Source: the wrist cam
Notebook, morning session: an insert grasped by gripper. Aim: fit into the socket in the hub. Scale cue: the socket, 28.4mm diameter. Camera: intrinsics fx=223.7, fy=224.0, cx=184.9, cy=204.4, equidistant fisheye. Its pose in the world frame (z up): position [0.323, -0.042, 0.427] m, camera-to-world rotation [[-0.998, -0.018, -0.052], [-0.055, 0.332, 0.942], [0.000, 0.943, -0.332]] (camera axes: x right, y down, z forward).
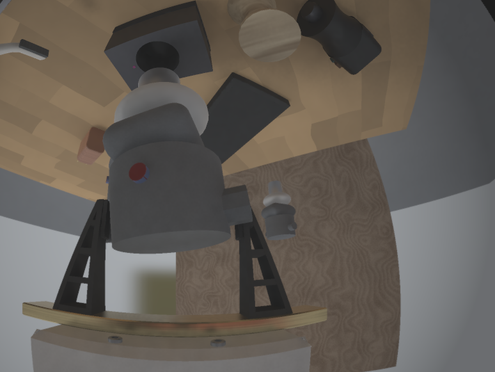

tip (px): [159, 82]
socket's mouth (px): [157, 59]
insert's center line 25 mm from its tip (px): [160, 109]
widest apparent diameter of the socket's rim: 44 px
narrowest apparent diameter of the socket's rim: 34 px
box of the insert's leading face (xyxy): [139, 67, 178, 96]
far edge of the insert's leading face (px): [157, 96]
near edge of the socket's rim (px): [160, 41]
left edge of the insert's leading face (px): [139, 82]
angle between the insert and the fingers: 6°
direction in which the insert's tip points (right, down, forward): [-0.11, -0.94, 0.33]
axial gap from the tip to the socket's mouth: 13.3 mm
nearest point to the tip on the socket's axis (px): [155, 70]
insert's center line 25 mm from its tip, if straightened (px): [156, 109]
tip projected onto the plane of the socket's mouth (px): [160, 71]

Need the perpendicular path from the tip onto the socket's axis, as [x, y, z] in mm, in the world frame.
[1.7, -10.3, 0.0]

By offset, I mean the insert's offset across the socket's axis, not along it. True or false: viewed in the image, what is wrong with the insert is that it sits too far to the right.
True

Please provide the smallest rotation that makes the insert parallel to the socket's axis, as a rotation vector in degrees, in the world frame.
[0, 6, 0]

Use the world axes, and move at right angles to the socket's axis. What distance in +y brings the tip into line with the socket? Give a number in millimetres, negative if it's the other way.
-10.3

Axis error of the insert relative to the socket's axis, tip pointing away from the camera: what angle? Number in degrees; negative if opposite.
1

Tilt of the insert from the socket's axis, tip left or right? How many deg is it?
6° left

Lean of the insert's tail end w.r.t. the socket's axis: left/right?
right

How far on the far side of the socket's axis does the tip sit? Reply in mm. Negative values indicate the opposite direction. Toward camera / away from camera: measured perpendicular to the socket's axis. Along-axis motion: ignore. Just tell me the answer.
9.9

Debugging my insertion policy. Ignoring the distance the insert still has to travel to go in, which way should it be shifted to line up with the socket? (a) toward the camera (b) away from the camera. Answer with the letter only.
a
